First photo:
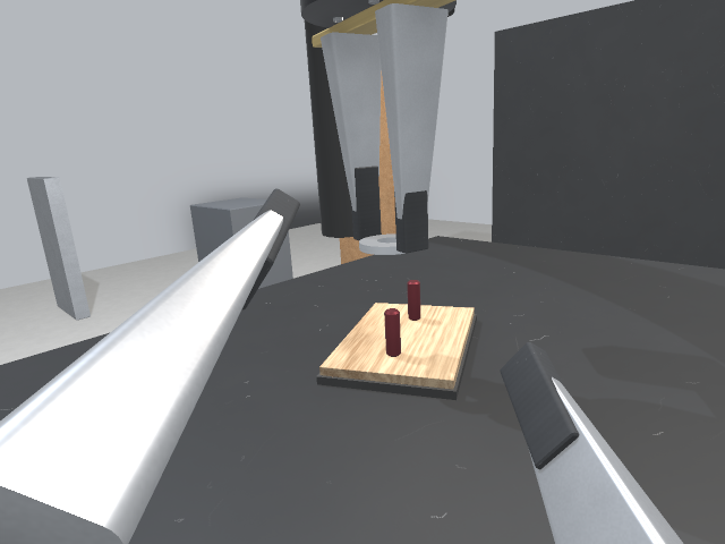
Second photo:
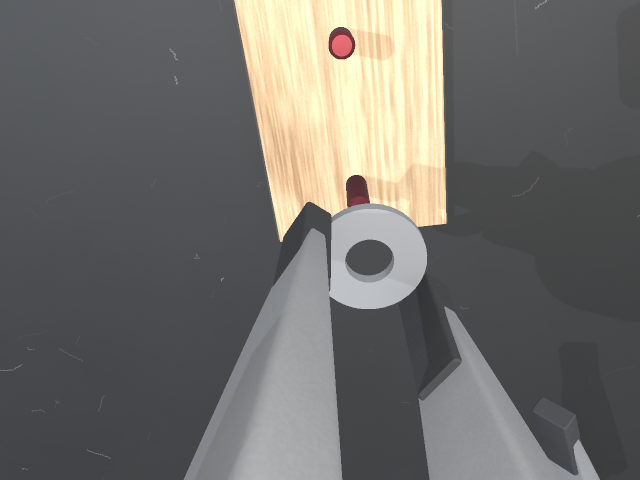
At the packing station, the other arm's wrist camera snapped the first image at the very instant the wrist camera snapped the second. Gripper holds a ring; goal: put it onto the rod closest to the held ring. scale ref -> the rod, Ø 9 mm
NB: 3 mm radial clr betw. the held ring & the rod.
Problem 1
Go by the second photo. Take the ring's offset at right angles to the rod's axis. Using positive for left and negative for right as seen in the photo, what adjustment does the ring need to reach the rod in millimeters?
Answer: +1.2 mm
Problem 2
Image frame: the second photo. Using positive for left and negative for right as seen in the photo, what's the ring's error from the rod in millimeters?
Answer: -1.2 mm
